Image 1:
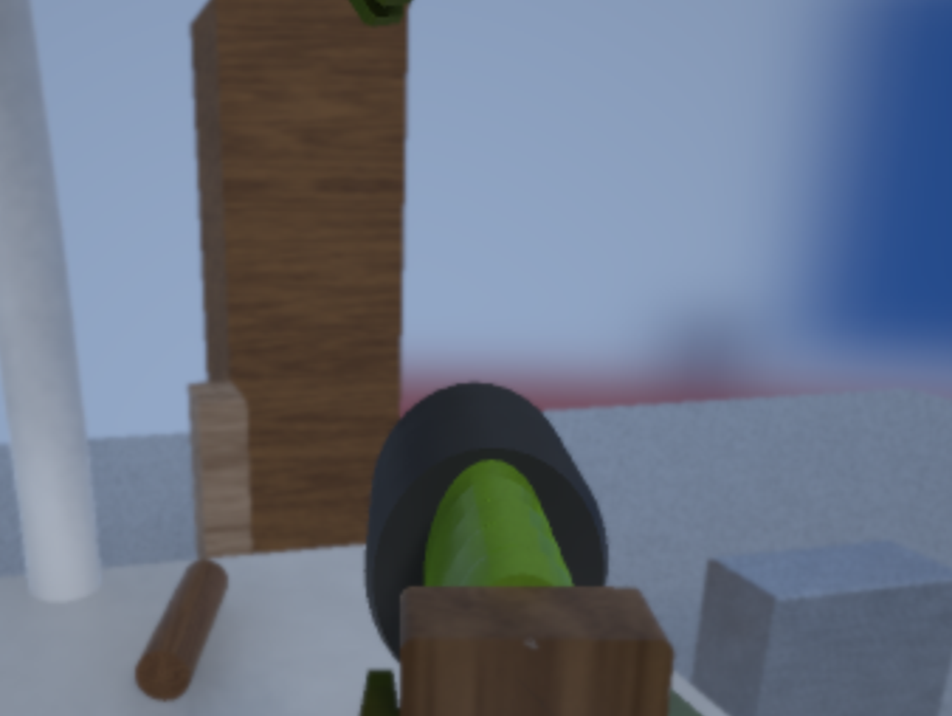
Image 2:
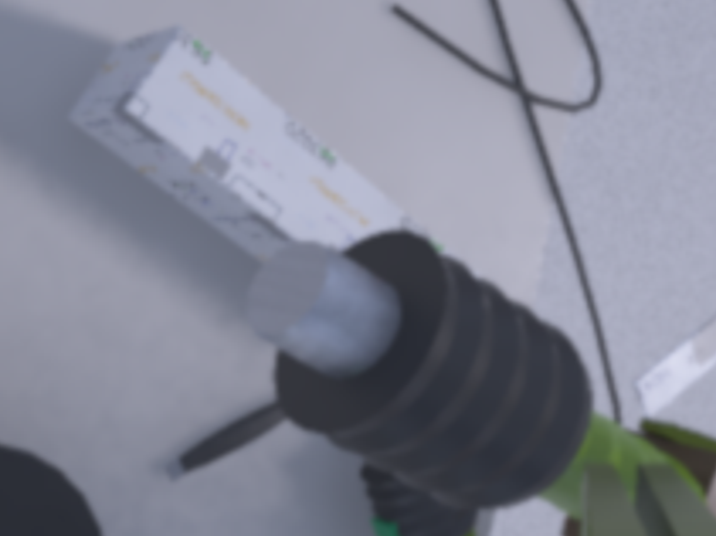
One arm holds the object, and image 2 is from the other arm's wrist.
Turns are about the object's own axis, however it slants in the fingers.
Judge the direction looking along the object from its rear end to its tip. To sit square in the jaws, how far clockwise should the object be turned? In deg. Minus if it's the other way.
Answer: +1
